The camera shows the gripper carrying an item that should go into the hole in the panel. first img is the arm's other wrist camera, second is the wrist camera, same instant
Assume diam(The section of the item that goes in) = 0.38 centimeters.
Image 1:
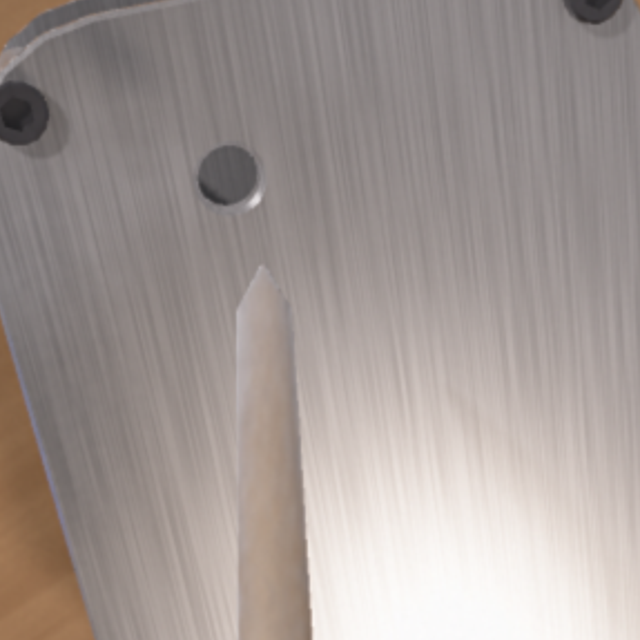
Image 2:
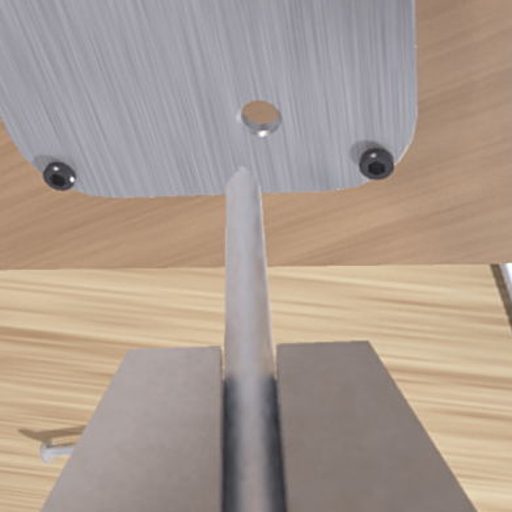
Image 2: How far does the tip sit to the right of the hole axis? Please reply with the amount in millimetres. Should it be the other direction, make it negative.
-0.7
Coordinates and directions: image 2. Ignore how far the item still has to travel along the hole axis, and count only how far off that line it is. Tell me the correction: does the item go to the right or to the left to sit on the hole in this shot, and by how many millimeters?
To the right, 0.7 millimeters
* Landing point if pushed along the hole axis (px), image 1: [233, 224]
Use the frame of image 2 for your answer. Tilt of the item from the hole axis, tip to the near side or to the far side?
Far side
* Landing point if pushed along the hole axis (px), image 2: [258, 95]
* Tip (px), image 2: [242, 168]
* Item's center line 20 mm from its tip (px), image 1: [269, 459]
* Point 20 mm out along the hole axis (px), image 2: [236, 226]
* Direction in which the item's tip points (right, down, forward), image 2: [-0.03, -0.46, 0.89]
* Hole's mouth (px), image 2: [258, 118]
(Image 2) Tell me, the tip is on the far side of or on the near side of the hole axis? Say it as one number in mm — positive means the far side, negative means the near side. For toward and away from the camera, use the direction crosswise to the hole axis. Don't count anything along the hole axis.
-3.6
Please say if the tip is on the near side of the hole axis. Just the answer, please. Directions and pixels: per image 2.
Yes
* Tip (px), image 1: [263, 268]
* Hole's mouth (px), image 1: [230, 178]
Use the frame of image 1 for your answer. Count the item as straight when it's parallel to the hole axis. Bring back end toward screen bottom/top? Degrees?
Toward screen top, 18°
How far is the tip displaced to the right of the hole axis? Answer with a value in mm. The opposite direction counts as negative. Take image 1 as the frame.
0.2
